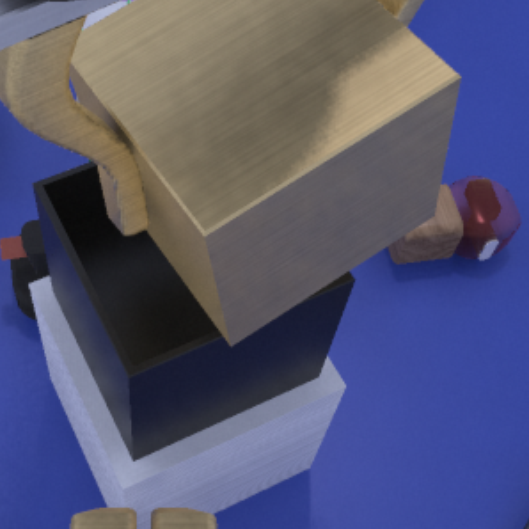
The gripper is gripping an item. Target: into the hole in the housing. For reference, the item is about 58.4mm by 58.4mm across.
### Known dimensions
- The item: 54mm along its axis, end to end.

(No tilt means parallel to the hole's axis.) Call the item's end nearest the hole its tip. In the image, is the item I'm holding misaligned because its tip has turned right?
Yes
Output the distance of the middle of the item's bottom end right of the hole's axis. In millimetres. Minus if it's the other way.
18.3
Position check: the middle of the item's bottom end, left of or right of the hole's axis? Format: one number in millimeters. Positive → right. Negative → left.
18.3
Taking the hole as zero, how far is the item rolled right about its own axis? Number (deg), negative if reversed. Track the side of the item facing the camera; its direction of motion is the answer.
5.7
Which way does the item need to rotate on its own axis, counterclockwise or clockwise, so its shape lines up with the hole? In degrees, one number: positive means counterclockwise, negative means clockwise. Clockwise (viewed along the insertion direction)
-5.7
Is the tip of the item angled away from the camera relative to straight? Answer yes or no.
yes
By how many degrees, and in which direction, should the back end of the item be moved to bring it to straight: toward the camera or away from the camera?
4.2°, away from the camera
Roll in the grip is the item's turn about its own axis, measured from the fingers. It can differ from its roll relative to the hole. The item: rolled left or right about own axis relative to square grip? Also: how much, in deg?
0.2° left
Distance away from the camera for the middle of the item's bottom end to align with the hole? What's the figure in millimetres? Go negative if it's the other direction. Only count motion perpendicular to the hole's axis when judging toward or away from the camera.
-3.7
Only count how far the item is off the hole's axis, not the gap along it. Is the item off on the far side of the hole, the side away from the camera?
Yes
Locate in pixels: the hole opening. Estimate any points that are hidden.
[188, 229]
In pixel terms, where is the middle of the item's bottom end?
[263, 197]
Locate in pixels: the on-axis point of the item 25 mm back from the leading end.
[257, 140]
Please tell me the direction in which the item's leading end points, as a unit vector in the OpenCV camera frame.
[0.17, 0.48, 0.86]
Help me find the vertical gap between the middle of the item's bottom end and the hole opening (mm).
13.0
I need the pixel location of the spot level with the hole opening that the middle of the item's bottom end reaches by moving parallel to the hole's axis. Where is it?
[258, 225]
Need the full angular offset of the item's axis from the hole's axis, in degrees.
9.9
